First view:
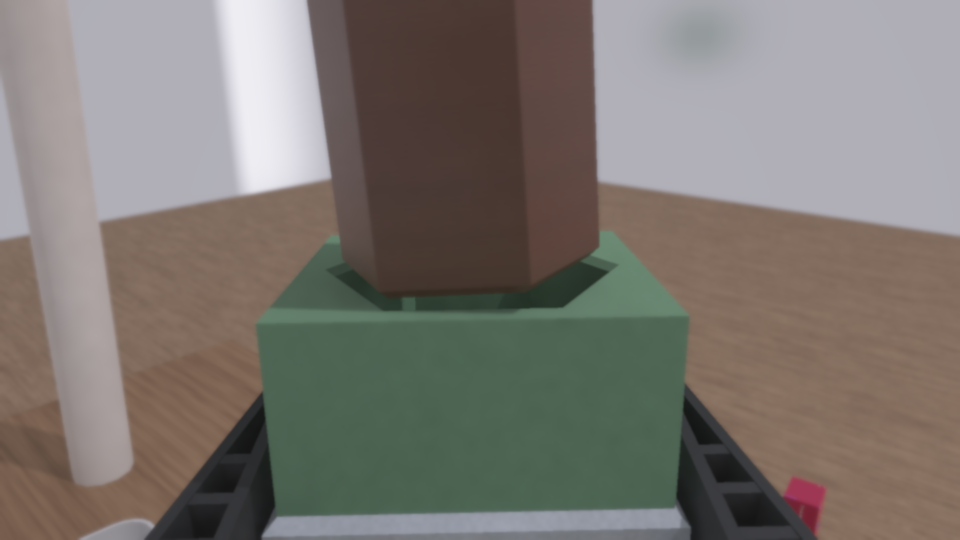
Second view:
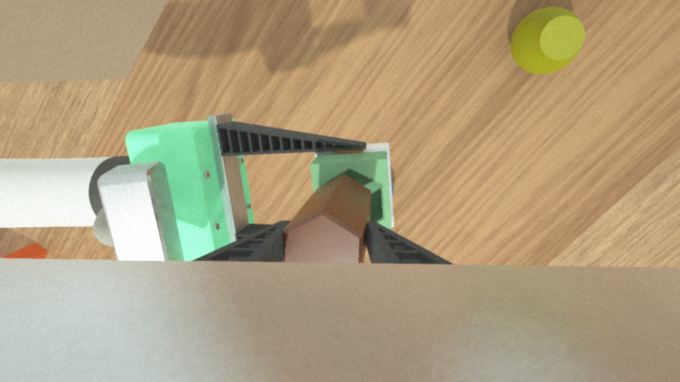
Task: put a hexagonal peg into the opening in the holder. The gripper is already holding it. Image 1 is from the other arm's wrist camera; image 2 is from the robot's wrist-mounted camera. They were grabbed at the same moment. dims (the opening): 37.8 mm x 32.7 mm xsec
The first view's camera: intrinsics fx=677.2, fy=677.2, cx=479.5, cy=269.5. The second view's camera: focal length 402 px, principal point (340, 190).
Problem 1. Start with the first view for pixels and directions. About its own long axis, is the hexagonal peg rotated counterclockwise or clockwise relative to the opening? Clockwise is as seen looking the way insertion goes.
Clockwise

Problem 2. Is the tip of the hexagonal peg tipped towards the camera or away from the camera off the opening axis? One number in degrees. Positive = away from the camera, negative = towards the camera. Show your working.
If it were straight, the hexagonal peg would be seen about 75° from end-on
It's seen about 74° from end-on
Its rear end leans 75 - 74 = 1° towards the camera, so its tip points away from the camera
Answer: 1

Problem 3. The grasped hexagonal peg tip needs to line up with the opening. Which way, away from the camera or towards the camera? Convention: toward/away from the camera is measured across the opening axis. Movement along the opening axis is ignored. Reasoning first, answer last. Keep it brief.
The first view: tip at (469, 262), opening at (472, 267)
The second view: tip at (344, 204), opening at (351, 203)
Let g be the gap along the axis, d the offset away from the first view's camera, and s the offset to the right in the first view
s ≈ -0.4 mm
In the first view it looks 0.7 mm out along the axis: 0.96 g + 0.27 d = 0.7
In the second view it looks -4.0 mm across the axis (right is positive): 0.95 d + 0.32 s = -4.0
Solving: g = 1.9 mm, d = -4.1 mm
Answer: Away

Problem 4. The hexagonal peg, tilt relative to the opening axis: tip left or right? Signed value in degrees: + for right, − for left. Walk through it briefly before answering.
Tip at (469, 262)
20 mm back along its center line: (455, 104)
If it were straight, that would be at (466, 103)
The difference has a component of 10.4 px left
At about 8.23 px/mm, that's 10.4 / 8.23 = 1.3 mm
Its rear end leans asin(1.3 / 20) = 4° that way, so its tip points right
Answer: 4
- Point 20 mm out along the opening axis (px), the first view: (469, 117)
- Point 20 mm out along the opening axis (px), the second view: (348, 215)
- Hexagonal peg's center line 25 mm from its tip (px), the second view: (338, 216)
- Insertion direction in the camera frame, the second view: [0.11, -0.28, 0.96]
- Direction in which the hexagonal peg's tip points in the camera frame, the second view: [0.12, -0.21, 0.97]
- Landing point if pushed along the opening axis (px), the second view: (344, 203)
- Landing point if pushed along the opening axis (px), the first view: (469, 275)
